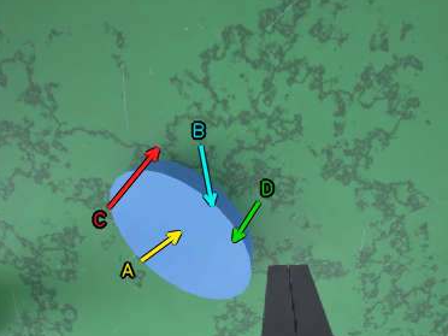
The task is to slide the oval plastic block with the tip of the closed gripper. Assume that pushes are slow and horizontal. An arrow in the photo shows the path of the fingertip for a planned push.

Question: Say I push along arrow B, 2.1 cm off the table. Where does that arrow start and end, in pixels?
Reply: From [201, 146] to [212, 204]

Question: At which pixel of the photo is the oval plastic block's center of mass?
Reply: [188, 229]

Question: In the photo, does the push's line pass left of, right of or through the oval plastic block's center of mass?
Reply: Right of it

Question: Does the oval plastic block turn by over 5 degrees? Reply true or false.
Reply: true
